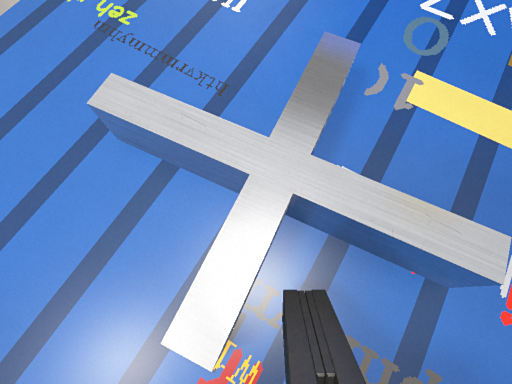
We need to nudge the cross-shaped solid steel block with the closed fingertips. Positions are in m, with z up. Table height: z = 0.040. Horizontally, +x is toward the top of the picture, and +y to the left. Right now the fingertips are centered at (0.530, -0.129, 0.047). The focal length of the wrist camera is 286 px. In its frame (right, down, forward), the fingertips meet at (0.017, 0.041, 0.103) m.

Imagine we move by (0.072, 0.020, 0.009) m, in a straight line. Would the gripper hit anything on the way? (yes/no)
yes

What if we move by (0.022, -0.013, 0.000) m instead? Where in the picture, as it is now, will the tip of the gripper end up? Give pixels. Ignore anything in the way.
(333, 245)

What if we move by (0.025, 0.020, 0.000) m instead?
(248, 235)
